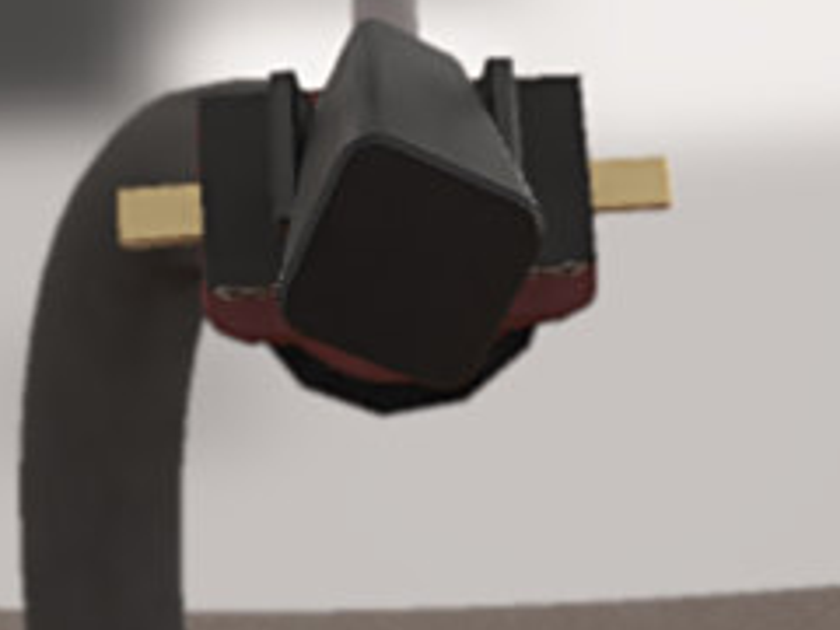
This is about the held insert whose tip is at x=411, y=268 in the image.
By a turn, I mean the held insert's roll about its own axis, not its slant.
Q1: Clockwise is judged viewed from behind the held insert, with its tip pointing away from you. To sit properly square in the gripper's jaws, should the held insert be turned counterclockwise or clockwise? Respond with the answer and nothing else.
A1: clockwise
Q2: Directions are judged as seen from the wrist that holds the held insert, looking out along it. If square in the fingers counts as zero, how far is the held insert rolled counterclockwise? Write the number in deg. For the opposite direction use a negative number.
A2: +28
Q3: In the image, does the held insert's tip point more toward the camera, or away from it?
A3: toward
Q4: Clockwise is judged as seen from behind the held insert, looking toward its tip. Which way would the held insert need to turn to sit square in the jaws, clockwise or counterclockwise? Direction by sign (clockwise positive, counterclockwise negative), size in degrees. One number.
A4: +28
